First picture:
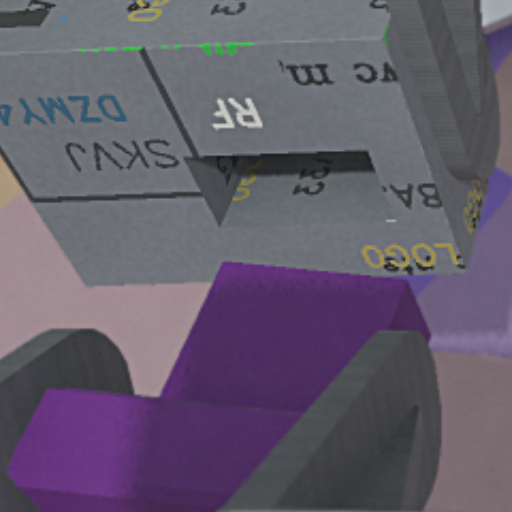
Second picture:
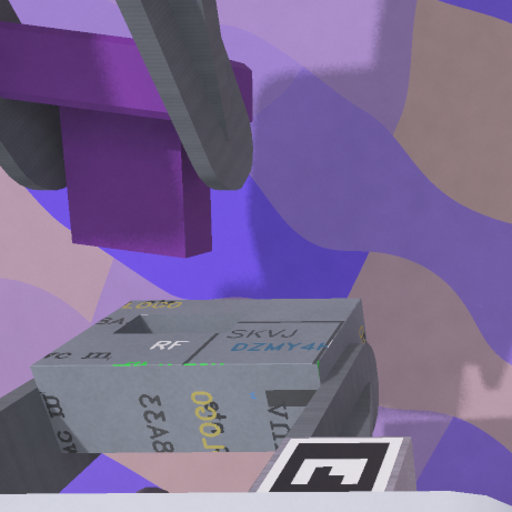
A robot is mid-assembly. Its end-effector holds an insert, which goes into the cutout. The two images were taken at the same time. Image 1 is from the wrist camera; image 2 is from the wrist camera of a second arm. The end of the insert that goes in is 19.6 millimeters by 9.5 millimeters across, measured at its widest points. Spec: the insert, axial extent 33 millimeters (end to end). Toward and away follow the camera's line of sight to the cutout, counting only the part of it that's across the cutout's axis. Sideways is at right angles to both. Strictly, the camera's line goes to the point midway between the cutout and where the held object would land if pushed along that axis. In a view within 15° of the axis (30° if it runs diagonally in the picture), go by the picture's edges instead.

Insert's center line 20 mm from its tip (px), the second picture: (137,126)
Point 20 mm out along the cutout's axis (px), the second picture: (153,210)
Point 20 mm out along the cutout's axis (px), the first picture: (240,318)
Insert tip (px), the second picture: (144,247)
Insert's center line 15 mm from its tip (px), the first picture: (281,415)
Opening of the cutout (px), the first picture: (291,190)

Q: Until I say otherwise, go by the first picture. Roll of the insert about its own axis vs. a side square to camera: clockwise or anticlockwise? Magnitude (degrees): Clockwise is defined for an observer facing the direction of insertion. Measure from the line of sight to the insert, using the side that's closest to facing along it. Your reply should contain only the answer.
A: 30.1 degrees anticlockwise
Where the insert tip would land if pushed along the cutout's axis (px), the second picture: (162,314)
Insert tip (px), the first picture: (329,299)

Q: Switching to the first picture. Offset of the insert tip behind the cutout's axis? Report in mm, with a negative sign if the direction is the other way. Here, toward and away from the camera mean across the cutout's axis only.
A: 0.8

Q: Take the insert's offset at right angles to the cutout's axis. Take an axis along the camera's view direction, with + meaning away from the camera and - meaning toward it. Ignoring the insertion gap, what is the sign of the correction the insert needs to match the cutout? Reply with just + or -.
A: -
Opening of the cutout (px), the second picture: (181,323)
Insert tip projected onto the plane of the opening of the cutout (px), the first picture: (356,221)
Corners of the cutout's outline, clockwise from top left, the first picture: (182,157), (367,150), (395,221), (219,228)

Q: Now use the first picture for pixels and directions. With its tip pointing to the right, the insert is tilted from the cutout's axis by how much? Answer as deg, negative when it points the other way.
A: 2.3

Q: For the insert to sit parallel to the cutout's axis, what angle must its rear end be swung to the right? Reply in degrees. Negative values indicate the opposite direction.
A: 2.3

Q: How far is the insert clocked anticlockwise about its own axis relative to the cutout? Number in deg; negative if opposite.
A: -3.1

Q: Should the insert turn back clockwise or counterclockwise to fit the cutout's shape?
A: counterclockwise
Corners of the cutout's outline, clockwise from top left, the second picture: (111,333), (140,314), (247,313), (226,332)

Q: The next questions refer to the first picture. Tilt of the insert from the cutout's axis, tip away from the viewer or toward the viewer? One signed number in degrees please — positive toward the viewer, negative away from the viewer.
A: 10.4
